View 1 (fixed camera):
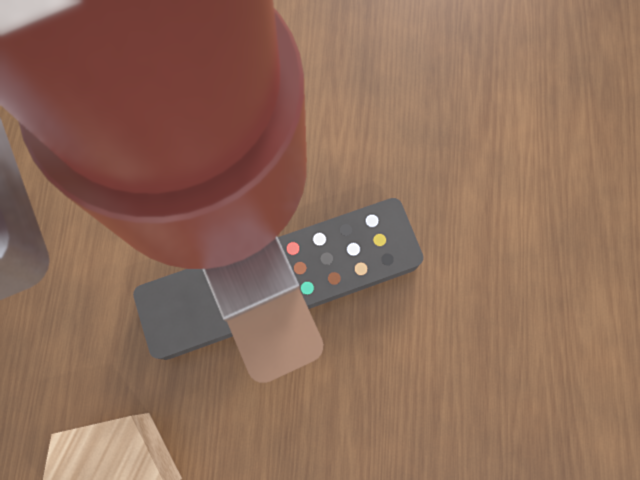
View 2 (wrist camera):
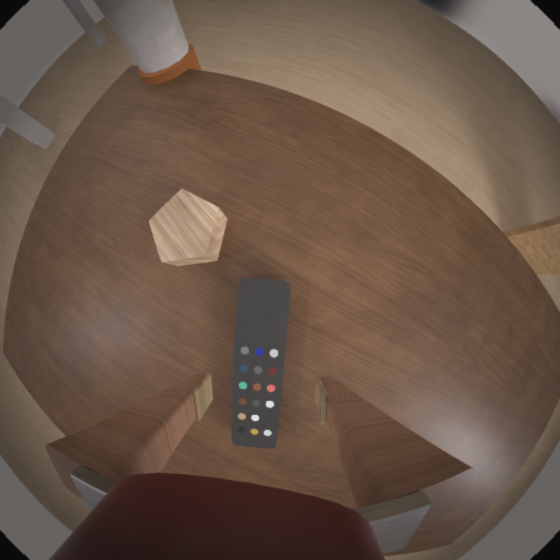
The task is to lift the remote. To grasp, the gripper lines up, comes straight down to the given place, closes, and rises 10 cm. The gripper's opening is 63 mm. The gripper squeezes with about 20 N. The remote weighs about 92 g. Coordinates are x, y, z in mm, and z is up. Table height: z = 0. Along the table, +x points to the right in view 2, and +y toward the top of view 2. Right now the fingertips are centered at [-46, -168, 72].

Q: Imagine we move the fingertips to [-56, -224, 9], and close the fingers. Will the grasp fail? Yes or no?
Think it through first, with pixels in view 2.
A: Open fingertips: [225, 412] and [293, 414]
Their height above the table: 9 mm
Way in: clear.
The fingers overlap it by 8 mm from their tips.
Width at the pads: 42 mm
Once gripped, the pads press on it head-on.
Weight: about 92 g
Center of mass: [258, 370], 45 mm horizontally from the middle of where it's gripped
The pads can hold that.
Answer: No

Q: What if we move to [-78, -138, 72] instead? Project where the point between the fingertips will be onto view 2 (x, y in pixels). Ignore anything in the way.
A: [209, 340]

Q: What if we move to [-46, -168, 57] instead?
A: [264, 379]

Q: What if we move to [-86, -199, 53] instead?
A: [212, 412]

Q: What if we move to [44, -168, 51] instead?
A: [389, 369]
